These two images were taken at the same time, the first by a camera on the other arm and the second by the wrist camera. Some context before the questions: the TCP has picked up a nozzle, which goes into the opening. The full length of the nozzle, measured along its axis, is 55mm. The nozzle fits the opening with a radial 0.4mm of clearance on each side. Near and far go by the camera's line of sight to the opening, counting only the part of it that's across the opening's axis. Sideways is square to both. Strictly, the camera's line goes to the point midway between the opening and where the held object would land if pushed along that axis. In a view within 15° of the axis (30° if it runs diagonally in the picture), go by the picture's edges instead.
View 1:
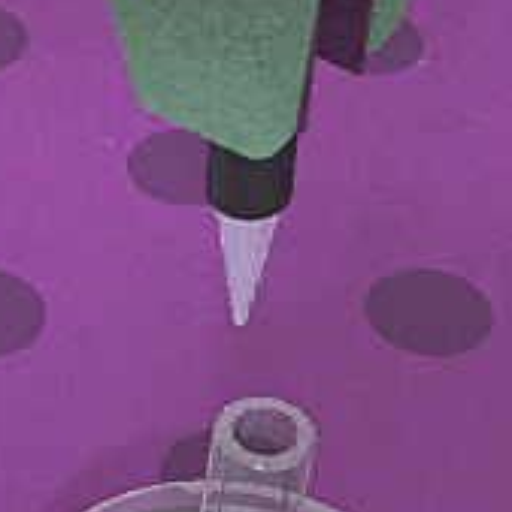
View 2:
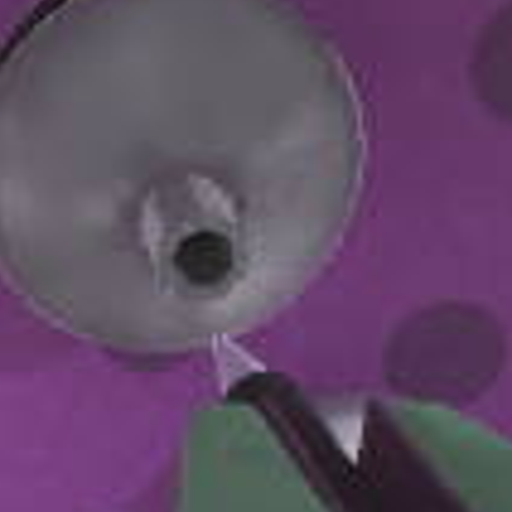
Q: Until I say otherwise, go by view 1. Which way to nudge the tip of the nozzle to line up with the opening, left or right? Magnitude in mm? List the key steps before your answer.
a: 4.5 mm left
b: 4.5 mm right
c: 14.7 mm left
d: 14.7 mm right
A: Tip at (239,320), opening at (265,431)
Gap along the axis ≈ 13.5 mm
Pushed straight in, it lands at (225,412)
Its miss has a component of 42.2 px left
Scale that way ≈ 9.37 px/mm
Offset = 42.2 / 9.37 = 4.5 mm
Final answer: b
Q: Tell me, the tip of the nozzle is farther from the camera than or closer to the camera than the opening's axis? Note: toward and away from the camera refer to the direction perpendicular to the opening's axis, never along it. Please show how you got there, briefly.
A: View 1: tip at (239,320), opening at (265,431)
View 2: tip at (218,339), opening at (203,259)
Let g be the gap along the axis, d the offset away from view 1's camera, and s the offset to the right in view 1
s ≈ -4.5 mm
In view 1 it looks 10.7 mm out along the axis: 0.7 g + 0.71 d + 0.01 s = 10.7
In view 2 it looks -2.0 mm across the axis (right is positive): -1.0 d + 0.02 s = -2.0
Solving: g = 13.4 mm, d = 1.9 mm
Final answer: farther
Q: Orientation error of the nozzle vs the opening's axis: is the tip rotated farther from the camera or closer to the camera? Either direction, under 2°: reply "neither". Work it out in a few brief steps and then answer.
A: Tip at (239,320)
20 mm back along its center line: (250,176)
If it were straight, that would be at (263,167)
The difference has a component of 10.2 px closer to the camera
At about 6.75 px/mm, that's 10.2 / 6.75 = 1.5 mm
Its tail end leans asin(1.5 / 20) = 4° that way, so its tip points farther from the camera
Final answer: farther
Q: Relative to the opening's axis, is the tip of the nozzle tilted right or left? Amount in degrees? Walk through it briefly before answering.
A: Tip at (239,320)
20 mm back along its center line: (250,176)
If it were straight, that would be at (263,167)
The difference has a component of 11.6 px left
At about 10.56 px/mm, that's 11.6 / 10.56 = 1.1 mm
Its tail end leans asin(1.1 / 20) = 3° that way, so its tip points right
Final answer: right, 3°
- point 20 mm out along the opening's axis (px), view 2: (229,318)
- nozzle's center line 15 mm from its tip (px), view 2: (253,395)
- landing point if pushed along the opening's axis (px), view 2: (201,298)
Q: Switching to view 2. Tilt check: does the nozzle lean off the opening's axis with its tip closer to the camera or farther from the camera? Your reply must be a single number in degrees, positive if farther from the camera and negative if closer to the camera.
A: -3
